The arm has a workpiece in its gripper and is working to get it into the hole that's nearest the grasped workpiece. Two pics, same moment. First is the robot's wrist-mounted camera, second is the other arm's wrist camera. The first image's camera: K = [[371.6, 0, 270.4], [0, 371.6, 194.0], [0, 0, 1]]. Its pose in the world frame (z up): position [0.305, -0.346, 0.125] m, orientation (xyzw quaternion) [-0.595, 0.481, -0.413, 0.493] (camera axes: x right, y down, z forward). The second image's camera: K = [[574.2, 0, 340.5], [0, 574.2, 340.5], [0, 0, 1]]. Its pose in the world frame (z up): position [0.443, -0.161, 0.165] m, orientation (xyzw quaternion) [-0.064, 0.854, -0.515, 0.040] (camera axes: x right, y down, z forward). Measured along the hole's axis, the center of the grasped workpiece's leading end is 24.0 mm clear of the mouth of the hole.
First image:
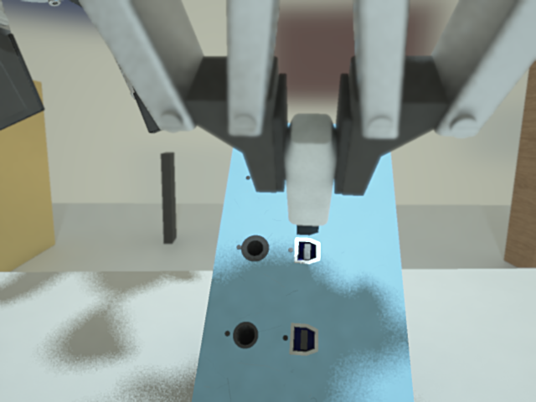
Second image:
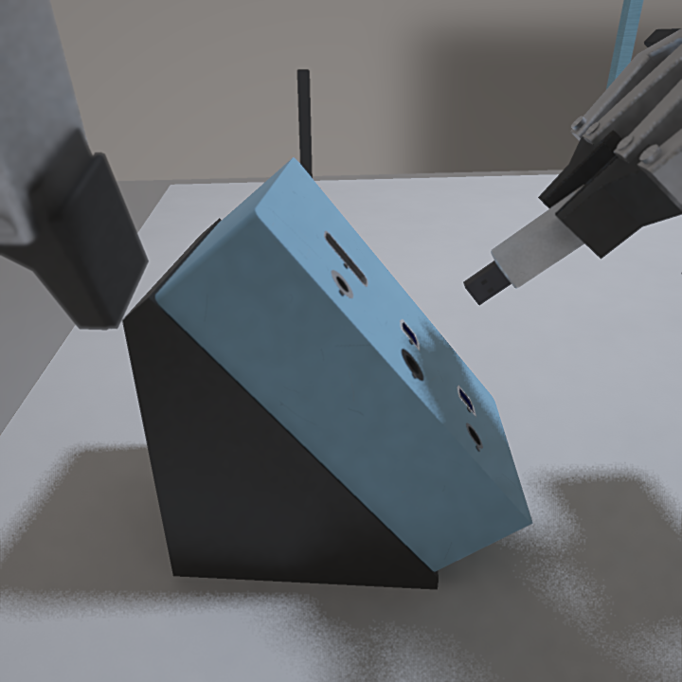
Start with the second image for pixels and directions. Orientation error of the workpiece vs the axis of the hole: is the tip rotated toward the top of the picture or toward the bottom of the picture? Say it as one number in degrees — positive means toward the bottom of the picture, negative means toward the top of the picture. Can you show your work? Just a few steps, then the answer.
Tip at (470, 292)
30 mm back along its center line: (554, 234)
If it were straight, that would be at (554, 235)
The difference has a component of 0.5 px toward the top of the picture
At about 3.33 px/mm, that's 0.5 / 3.33 = 0.2 mm
Its back end leans asin(0.2 / 30) = 0° that way
So: 0
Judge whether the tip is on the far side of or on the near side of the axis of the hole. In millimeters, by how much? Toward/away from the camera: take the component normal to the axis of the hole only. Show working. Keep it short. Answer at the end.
The second image: tip at (470, 292), hole at (409, 333)
The first image: tip at (307, 225), hole at (307, 250)
Let g be the gap along the axis, d the offset away from the second image's camera, and s the offset downward in the second image
s ≈ 0.0 mm
In the second image it looks 23.2 mm out along the axis: 0.97 g + 0.24 d = 23.2
In the first image it looks -0.1 mm across the axis (right is positive): 0.92 d - 0.4 s = -0.1
Solving: g = 23.9 mm, d = -0.1 mm
So: 0.1 mm to the near side
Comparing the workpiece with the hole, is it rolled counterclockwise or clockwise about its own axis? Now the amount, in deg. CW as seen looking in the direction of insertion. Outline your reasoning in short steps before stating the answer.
Across its tip, its midline runs from (463, 283) to (477, 301)
Matched to the hole, that would run from (463, 283) to (477, 301)
So it's rolled about 0°
So: 0 deg
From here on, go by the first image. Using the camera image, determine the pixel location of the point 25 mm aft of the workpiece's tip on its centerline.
(309, 187)
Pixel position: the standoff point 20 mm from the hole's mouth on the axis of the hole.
(308, 229)
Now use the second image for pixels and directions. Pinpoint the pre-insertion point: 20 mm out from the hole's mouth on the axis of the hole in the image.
(459, 299)
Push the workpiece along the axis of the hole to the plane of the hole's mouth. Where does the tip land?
(409, 333)
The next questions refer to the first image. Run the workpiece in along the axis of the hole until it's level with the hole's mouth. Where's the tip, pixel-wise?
(306, 250)
